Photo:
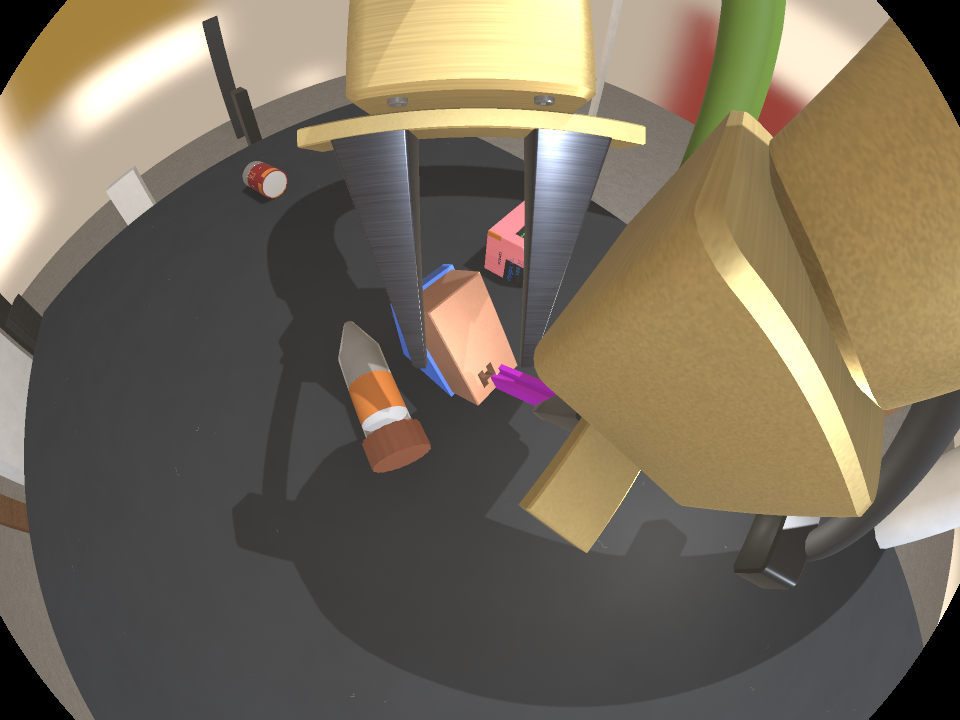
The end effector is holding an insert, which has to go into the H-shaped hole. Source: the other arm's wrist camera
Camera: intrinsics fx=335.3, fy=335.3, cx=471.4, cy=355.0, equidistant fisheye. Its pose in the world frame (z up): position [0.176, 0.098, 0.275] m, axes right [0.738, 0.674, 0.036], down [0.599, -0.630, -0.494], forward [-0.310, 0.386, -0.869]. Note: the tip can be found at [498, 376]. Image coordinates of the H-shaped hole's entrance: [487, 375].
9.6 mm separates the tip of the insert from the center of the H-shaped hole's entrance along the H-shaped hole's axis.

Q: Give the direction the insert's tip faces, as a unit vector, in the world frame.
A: [-0.90, -0.05, -0.43]
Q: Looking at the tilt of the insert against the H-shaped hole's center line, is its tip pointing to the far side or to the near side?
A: near side
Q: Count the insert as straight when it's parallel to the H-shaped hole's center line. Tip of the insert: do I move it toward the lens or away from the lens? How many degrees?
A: Away from the lens, 7°
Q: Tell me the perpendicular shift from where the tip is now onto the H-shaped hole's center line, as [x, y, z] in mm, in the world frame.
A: [1.5, -0.2, -2.3]
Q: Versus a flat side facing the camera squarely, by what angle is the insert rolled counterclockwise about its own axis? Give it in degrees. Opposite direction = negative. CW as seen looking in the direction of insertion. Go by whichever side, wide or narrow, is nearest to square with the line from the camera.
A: -24
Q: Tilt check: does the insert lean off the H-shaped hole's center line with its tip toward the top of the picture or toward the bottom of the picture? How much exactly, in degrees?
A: up, 1°
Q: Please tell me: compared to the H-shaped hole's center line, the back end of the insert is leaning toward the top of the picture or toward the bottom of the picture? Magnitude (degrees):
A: down, 1°
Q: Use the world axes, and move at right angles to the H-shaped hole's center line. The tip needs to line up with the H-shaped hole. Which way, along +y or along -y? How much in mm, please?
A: -y, 0.2 mm
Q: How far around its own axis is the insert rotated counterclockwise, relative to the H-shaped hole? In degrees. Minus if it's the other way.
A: +7
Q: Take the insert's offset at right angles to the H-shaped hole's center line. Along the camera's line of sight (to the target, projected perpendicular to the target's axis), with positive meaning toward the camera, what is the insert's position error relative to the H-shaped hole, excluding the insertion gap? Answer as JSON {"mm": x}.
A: {"mm": 2.2}
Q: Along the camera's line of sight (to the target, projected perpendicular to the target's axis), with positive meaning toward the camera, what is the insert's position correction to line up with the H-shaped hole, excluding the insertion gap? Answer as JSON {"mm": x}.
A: {"mm": -2.2}
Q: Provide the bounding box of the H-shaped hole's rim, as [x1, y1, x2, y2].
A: [478, 362, 496, 387]
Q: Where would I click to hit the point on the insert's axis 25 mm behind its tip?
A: [540, 394]
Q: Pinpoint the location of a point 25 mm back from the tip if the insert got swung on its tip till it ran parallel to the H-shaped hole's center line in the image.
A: [537, 392]
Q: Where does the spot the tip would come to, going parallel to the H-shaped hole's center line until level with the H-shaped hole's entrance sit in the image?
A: [485, 371]
